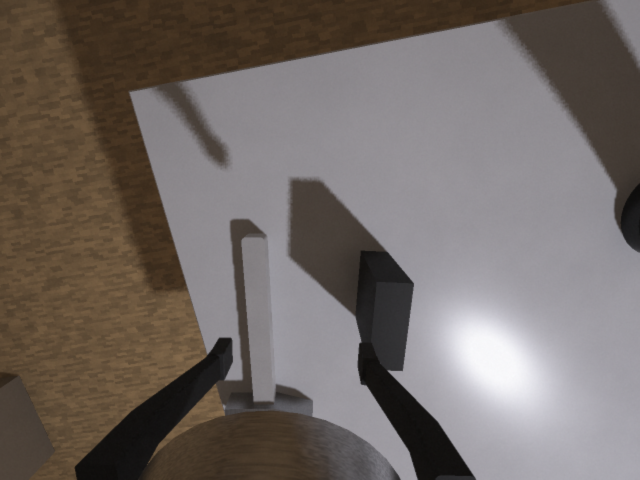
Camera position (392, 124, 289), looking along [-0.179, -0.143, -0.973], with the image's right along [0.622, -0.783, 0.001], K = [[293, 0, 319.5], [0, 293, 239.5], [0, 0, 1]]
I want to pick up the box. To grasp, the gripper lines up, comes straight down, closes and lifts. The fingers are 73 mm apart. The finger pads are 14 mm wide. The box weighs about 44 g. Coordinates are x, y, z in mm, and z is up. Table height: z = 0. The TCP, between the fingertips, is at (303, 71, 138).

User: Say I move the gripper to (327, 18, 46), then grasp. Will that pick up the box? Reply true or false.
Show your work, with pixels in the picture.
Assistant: Open fingertips: (326, 303) and (407, 306)
Their height above the table: 46 mm
Way in: clear.
The fingers overlap it by 40 mm from their tips.
Width at the pads: 29 mm
Once gripped, the pads press on it about 5° from head-on.
Weight: about 44 g
Center of mass: (379, 303), 1 mm horizontally from the middle of where it's gripped
The pads can hold that.
Answer: true

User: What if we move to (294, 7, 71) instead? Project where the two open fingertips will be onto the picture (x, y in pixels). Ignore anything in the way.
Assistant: (312, 352) and (399, 355)

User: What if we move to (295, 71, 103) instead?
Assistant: (240, 328) and (344, 332)
